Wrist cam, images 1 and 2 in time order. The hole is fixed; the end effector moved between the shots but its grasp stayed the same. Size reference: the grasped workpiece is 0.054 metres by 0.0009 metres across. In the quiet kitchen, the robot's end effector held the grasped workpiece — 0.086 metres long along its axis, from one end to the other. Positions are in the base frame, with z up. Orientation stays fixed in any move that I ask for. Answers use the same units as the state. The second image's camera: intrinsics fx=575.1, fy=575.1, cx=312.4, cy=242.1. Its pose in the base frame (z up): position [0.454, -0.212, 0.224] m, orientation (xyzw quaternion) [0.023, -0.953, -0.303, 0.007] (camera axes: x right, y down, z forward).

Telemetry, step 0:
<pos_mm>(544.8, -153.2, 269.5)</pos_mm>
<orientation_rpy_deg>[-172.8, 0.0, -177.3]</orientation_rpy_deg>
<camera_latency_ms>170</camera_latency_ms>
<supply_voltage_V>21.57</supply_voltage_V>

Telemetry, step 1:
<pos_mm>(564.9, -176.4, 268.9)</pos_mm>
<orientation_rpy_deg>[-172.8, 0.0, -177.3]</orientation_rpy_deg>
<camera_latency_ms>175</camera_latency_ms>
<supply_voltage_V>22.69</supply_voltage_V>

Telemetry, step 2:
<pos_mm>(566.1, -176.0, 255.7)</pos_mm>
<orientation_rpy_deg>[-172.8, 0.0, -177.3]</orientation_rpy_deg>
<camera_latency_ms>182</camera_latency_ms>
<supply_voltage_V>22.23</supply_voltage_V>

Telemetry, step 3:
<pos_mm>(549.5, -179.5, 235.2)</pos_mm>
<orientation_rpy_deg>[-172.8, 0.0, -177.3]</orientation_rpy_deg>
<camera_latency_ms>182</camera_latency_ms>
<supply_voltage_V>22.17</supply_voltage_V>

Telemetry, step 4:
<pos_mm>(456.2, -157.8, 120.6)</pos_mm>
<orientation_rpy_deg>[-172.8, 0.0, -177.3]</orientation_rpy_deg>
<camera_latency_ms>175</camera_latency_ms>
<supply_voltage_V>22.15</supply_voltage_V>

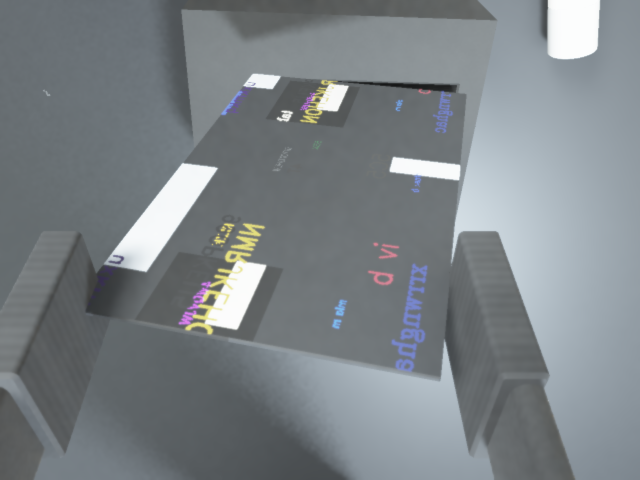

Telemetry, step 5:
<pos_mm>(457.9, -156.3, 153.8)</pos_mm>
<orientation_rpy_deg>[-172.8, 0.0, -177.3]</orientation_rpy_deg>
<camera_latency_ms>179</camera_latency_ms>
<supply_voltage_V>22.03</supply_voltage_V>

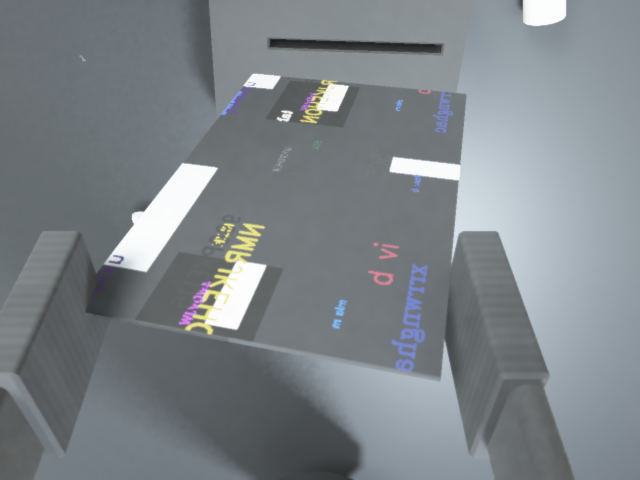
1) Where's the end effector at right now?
(457.9, -156.3, 153.8)
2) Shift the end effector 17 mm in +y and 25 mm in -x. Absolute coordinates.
(432.9, -139.3, 153.8)
